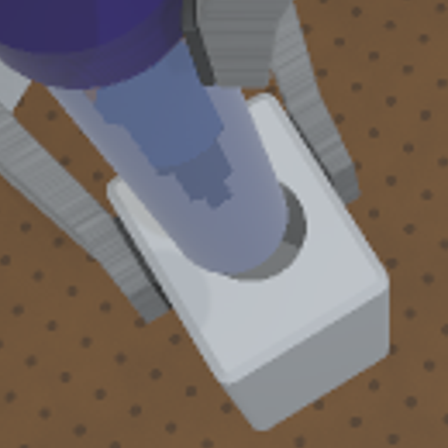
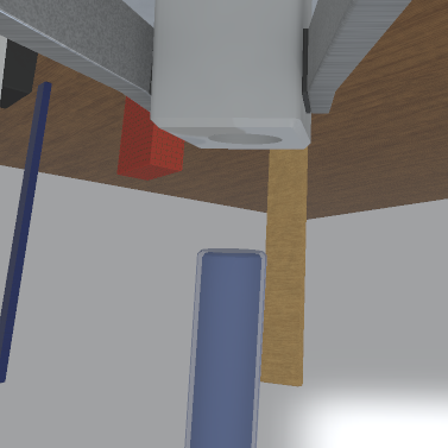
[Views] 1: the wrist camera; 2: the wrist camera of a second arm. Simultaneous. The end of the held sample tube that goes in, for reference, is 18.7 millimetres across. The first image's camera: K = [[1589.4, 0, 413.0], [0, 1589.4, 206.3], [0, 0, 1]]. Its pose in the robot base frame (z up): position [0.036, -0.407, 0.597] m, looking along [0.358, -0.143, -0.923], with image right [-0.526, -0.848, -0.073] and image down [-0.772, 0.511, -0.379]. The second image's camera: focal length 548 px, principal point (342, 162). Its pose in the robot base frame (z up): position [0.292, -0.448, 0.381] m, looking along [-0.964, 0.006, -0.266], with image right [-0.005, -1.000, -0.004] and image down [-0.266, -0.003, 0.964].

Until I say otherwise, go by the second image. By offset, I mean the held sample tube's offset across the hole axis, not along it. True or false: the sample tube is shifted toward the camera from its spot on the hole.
False
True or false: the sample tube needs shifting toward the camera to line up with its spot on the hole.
True
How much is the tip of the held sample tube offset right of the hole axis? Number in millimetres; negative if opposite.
-3
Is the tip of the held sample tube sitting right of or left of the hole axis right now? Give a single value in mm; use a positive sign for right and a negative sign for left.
-3
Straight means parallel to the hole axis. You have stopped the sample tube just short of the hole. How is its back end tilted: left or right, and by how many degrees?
Left, 2.0°
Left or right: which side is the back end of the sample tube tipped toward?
Left
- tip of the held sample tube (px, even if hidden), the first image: (229, 217)
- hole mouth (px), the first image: (251, 227)
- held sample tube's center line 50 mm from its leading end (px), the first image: (181, 136)
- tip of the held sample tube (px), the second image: (232, 250)
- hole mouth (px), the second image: (245, 139)
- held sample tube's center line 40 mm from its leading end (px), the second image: (223, 402)
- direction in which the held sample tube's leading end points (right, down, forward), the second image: [0.04, -1.00, 0.09]
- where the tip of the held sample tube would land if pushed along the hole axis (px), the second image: (235, 141)
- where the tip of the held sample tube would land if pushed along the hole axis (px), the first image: (246, 258)
